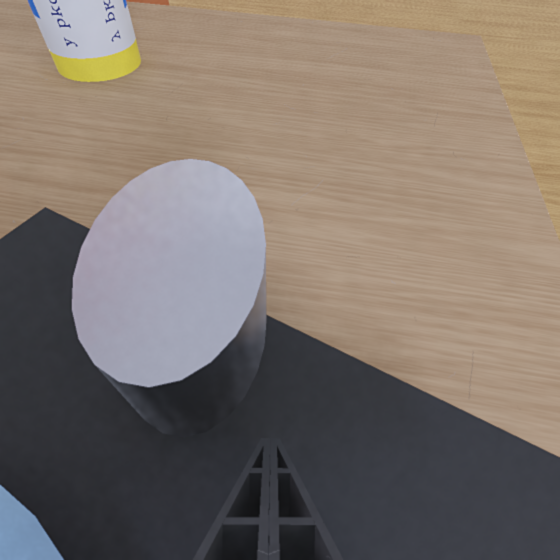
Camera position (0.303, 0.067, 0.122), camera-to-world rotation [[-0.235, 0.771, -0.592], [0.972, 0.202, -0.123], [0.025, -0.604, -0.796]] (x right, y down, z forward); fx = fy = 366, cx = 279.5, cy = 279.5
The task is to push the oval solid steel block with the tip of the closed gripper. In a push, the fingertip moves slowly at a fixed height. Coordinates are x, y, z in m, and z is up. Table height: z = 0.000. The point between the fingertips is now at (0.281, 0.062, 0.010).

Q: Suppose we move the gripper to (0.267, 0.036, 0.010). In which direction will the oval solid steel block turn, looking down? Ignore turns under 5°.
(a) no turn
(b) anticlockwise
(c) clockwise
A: c
